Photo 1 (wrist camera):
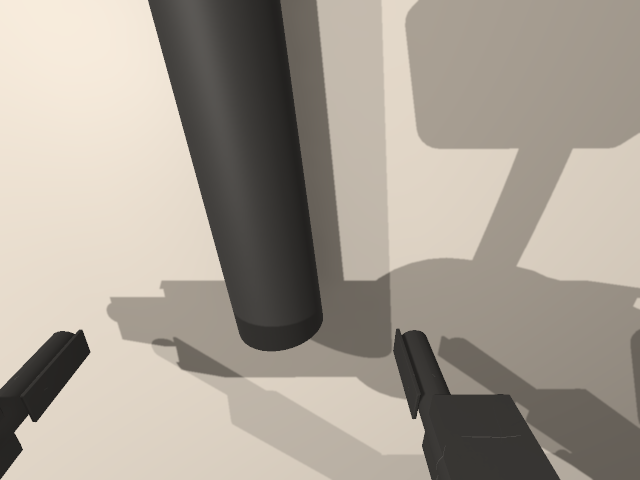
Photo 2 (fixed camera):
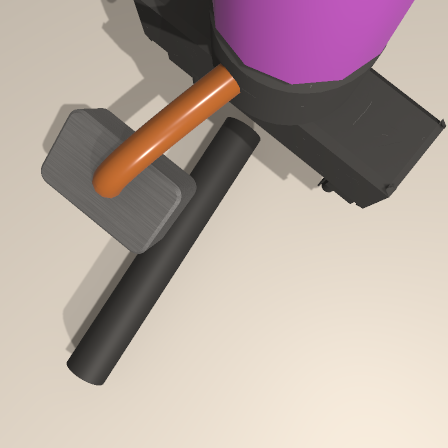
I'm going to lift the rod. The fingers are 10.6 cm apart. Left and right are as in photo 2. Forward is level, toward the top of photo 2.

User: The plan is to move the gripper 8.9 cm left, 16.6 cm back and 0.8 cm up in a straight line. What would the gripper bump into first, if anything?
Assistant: Nothing
